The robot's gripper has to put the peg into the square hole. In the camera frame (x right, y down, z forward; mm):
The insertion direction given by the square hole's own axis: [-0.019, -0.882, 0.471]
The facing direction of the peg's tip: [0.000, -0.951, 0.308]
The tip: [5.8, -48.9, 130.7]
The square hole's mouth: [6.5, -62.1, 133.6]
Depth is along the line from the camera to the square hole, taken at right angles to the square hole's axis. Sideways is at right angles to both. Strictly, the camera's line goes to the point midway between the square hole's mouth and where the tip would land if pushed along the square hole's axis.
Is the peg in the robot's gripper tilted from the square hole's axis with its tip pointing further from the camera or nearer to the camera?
nearer
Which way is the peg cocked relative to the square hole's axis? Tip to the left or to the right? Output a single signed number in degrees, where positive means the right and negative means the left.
+2
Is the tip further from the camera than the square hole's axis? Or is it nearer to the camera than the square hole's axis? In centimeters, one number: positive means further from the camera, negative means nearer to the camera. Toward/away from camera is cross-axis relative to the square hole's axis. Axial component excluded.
+0.3
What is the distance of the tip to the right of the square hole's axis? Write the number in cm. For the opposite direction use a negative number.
-0.1
